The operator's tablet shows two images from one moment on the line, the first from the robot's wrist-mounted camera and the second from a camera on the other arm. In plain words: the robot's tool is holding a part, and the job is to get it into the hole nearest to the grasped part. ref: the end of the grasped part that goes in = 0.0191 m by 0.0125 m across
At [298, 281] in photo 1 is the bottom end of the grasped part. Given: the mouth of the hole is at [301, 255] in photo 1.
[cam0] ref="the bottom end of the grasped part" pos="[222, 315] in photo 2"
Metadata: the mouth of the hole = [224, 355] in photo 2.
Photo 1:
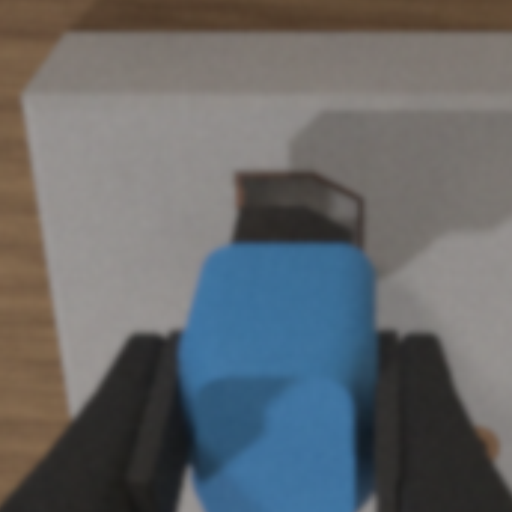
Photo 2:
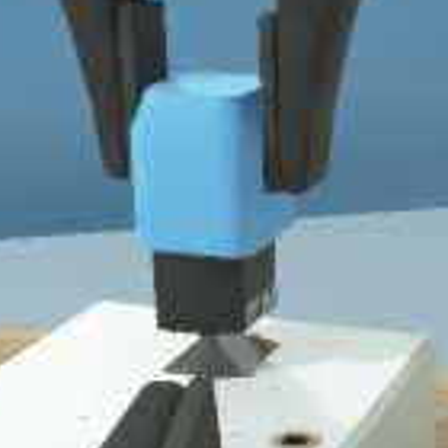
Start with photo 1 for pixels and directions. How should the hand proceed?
It's lined up and straight, so push it straight in.
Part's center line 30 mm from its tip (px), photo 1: [279, 429]
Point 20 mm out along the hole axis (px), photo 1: [291, 340]
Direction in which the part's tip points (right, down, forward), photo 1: [0.00, -0.52, 0.86]
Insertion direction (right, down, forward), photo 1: [0.00, -0.52, 0.85]
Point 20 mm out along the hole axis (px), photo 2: [218, 228]
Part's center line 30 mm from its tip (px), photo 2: [213, 117]
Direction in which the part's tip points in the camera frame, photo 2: [-0.04, 0.92, 0.38]
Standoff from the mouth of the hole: 6 mm
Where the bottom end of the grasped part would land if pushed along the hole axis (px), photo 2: [223, 355]
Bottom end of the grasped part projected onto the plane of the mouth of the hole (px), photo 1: [301, 256]

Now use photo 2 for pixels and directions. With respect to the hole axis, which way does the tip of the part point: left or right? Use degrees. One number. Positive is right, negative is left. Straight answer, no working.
0

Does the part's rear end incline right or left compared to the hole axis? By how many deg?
0°
